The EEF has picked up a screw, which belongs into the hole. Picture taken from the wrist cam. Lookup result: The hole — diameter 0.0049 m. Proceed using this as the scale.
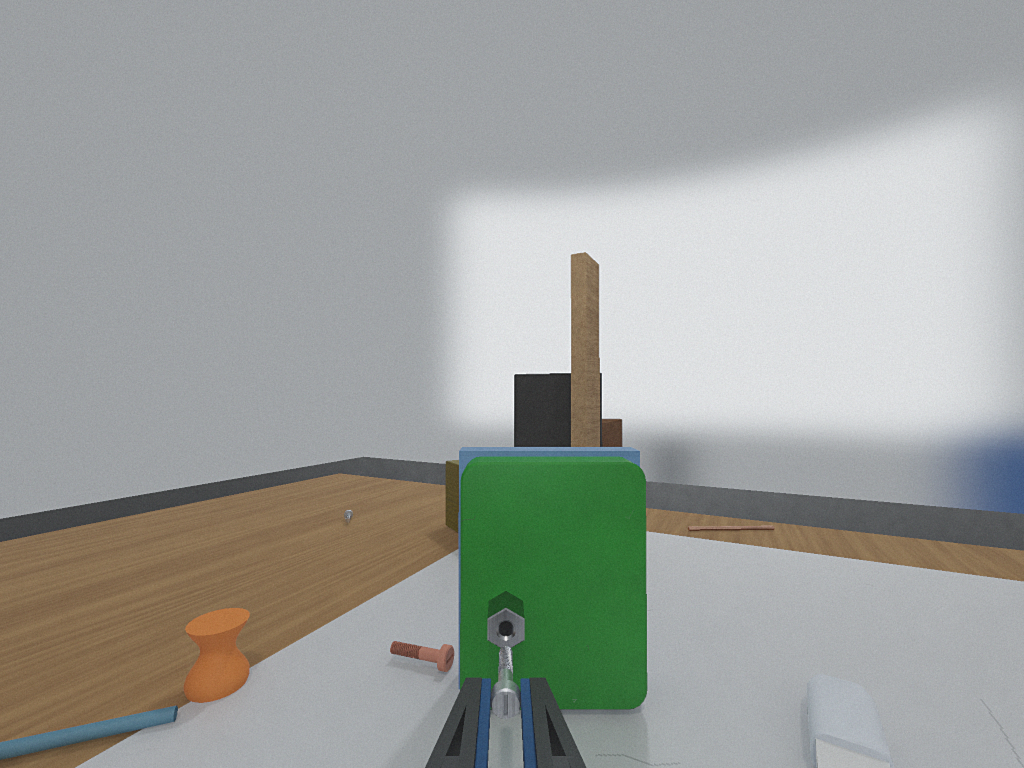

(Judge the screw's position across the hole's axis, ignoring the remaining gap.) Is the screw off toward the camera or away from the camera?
away from the camera
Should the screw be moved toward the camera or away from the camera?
toward the camera
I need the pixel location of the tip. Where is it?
(505, 652)
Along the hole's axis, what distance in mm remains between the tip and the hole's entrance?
10.6 mm
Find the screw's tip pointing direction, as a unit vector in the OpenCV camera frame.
[0.00, 0.00, 1.00]
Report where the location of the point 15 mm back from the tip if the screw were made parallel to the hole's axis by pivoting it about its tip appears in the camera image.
(505, 685)
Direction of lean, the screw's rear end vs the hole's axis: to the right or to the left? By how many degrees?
0.0 deg
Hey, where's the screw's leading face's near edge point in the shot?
(505, 645)
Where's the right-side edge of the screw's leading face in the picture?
(512, 652)
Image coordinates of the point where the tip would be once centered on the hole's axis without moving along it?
(505, 648)
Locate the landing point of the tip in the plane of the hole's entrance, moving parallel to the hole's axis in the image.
(505, 633)
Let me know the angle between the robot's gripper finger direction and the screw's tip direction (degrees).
0.0
